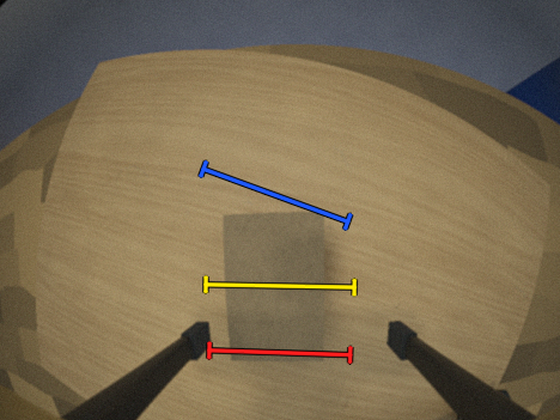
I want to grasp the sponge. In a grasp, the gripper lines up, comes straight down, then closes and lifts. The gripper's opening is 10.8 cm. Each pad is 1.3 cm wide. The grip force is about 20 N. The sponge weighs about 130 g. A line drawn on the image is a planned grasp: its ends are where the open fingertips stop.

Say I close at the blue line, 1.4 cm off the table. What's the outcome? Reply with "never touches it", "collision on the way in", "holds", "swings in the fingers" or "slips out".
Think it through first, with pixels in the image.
Open fingertips: (203, 169) and (347, 221)
Way in: clear.
The fingers overlap it by 1.3 cm from their tips.
They meet a corner or a slope.
That's too steep for friction to hold.
Answer: slips out
